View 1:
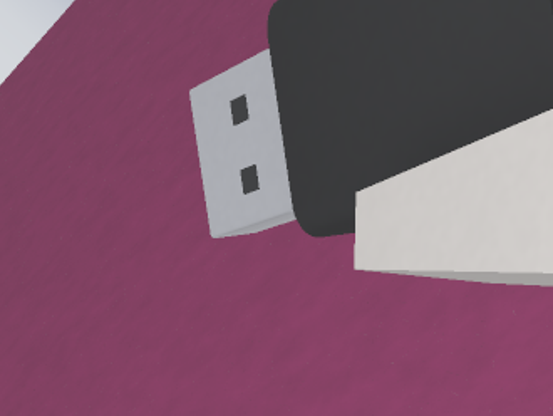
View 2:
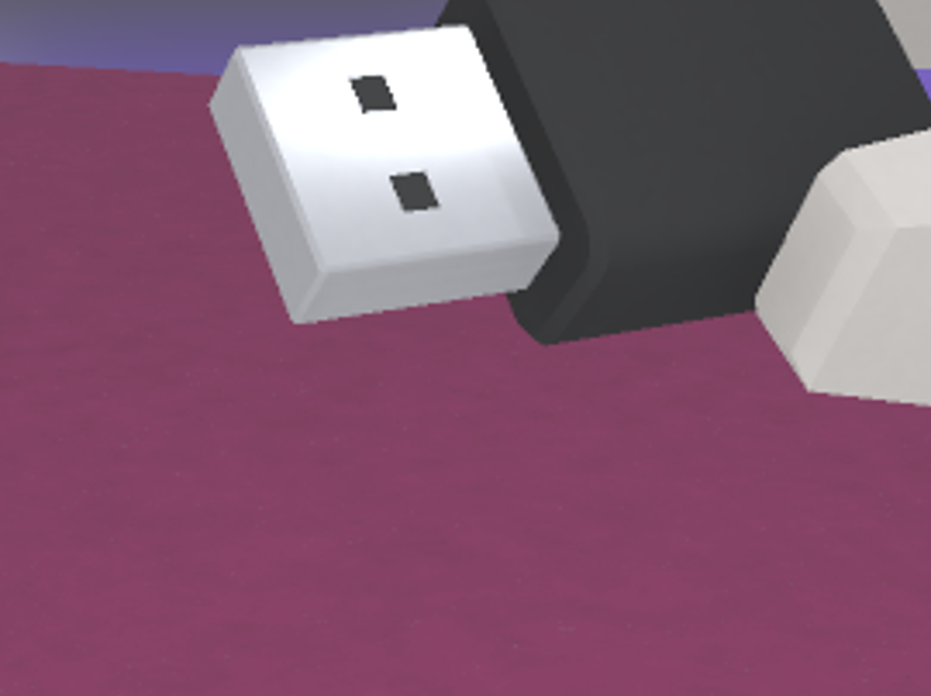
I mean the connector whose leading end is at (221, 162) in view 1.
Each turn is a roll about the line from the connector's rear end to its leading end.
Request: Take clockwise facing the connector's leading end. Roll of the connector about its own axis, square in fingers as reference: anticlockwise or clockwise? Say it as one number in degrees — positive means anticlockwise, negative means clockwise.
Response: -12
